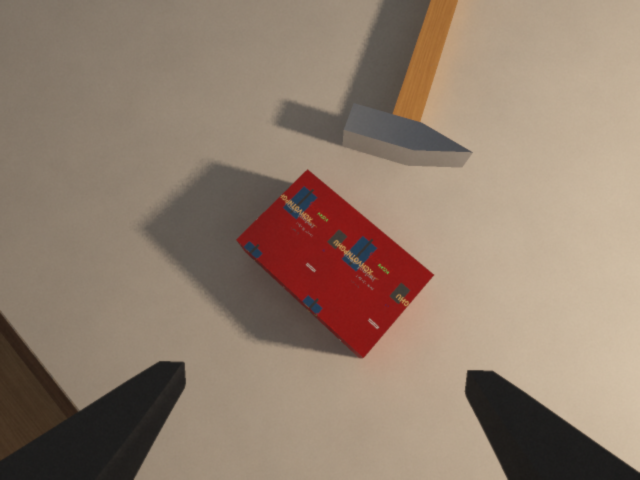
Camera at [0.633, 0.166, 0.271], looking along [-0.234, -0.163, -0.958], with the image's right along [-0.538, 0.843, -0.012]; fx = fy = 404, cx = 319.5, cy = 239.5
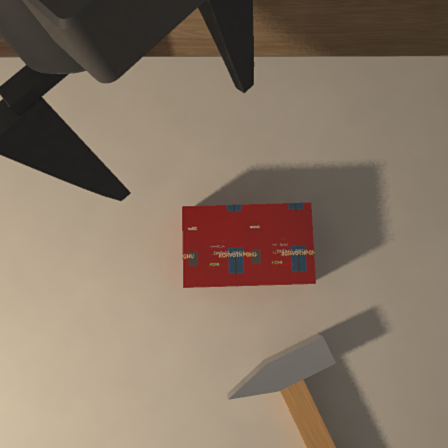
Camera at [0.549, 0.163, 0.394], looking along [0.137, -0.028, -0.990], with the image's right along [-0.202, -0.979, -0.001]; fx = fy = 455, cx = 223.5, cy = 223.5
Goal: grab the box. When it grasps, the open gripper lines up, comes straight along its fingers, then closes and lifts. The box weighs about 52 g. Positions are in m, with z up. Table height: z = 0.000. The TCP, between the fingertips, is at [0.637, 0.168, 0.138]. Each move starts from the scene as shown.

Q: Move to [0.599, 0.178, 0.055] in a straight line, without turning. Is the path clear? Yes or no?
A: Yes

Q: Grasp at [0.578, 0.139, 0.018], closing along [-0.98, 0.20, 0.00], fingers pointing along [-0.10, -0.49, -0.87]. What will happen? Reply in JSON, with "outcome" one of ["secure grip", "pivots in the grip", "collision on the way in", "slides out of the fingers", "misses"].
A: {"outcome": "secure grip"}

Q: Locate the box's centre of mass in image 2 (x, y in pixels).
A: [247, 246]

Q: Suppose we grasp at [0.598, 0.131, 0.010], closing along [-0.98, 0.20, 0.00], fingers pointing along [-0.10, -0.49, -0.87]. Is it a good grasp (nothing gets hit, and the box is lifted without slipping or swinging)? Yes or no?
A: No

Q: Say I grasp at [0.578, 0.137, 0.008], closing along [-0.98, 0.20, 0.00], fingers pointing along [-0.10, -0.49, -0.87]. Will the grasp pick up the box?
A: Yes.

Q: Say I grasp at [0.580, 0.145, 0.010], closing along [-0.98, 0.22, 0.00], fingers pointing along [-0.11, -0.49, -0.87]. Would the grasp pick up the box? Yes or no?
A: Yes

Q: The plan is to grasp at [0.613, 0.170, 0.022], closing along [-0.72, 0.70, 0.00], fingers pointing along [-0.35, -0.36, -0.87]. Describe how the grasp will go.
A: A finger catches its edge, and pushes it aside.

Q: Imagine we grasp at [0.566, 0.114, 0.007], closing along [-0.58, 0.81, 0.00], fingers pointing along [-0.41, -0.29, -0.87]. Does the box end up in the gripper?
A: No.

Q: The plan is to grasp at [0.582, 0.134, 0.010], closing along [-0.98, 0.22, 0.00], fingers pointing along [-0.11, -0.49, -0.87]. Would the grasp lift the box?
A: Yes.

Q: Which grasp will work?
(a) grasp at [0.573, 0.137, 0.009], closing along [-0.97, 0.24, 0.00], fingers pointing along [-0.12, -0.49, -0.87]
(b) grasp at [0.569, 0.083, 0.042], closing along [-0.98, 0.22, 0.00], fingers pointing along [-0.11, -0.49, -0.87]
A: (a)

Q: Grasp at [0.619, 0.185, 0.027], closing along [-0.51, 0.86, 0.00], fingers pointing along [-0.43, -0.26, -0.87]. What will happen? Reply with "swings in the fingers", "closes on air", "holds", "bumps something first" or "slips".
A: slips

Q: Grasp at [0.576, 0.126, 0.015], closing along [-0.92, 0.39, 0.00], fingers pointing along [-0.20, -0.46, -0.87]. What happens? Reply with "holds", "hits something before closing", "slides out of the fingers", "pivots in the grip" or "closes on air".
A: holds
